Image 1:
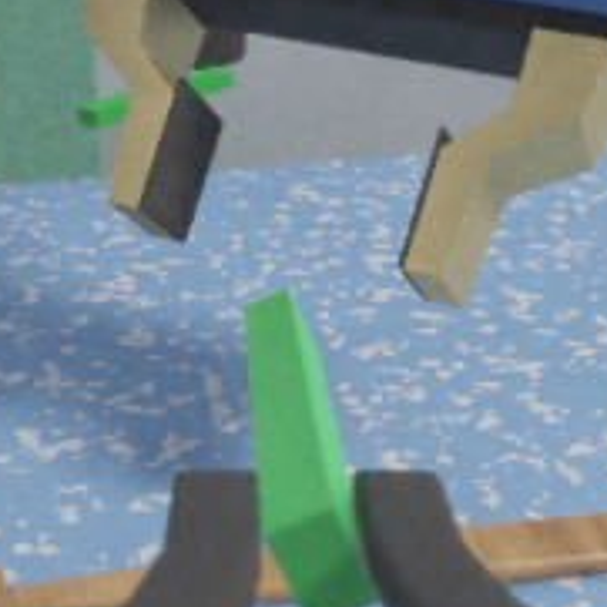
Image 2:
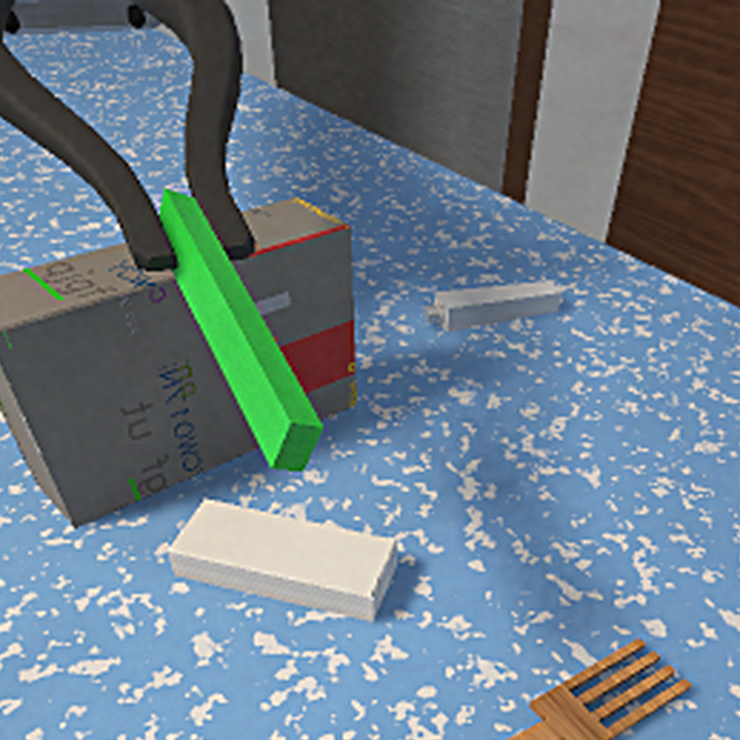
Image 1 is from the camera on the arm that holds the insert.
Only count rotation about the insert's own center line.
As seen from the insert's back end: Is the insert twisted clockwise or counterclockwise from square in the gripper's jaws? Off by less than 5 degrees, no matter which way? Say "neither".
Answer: counterclockwise
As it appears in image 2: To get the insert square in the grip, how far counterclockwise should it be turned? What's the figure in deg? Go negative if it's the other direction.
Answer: 25
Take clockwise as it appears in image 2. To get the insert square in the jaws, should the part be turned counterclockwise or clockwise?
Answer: counterclockwise
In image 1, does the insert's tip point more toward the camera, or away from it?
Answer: away
